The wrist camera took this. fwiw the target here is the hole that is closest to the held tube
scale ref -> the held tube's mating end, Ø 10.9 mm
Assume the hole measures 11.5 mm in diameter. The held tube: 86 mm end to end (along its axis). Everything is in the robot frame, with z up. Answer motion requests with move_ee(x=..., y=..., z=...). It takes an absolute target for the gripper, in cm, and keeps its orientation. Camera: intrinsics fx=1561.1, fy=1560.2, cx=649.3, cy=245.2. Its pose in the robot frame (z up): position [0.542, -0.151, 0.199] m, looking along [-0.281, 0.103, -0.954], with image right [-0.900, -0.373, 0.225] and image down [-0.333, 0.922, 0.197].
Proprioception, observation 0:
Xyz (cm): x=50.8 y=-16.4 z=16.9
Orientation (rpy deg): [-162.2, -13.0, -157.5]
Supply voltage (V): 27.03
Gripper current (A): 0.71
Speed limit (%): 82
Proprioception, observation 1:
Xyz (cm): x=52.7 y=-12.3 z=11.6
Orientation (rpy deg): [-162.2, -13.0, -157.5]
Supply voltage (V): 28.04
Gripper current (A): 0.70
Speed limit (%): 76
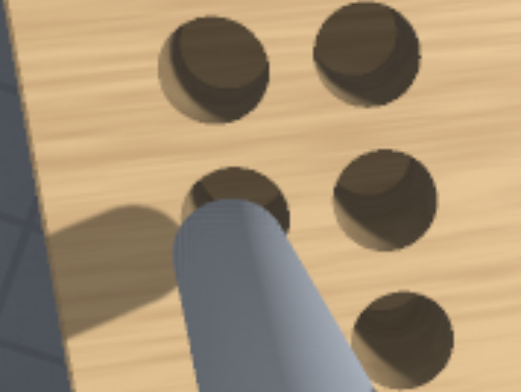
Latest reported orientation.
[-162.2, -13.0, -157.5]
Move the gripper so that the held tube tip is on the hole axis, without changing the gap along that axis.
move_ee(x=52.7, y=-12.3, z=11.6)
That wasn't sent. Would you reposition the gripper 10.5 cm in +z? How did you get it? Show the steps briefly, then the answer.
Now at x=52.7 y=-12.3 z=11.6
Move by x=0.0 y=0.0 z=10.5
x: 52.7 + 0.0 = 52.7
y: -12.3 + 0.0 = -12.3
z: 11.6 + 10.5 = 22.1
So: move_ee(x=52.7, y=-12.3, z=22.1)
